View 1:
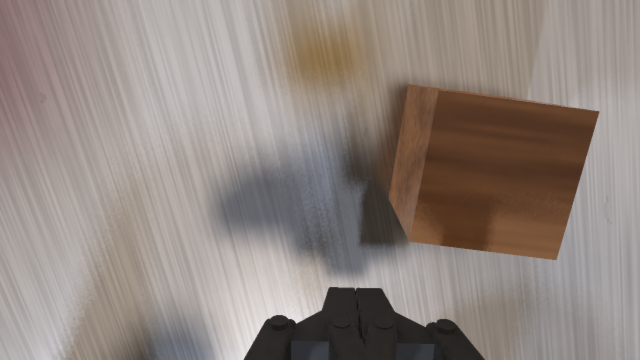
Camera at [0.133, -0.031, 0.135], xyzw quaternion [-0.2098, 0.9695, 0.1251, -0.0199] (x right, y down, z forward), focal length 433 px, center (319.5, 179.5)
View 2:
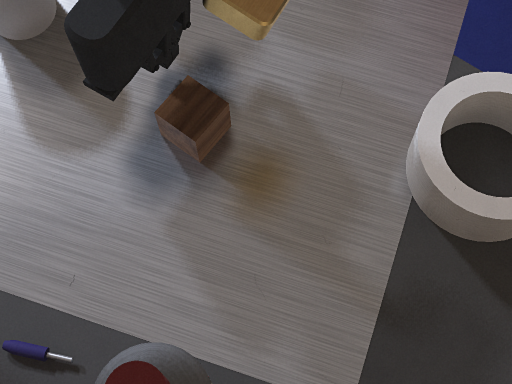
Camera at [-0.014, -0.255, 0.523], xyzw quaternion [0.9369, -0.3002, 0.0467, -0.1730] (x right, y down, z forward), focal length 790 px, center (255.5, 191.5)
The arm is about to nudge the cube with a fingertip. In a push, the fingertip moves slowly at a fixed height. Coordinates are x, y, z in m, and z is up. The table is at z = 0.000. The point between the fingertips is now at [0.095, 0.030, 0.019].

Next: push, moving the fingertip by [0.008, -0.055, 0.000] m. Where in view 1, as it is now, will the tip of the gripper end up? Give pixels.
[415, 137]

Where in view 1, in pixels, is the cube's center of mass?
[474, 162]

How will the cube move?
It slides, and turns clockwise by about 30° (seen from above).
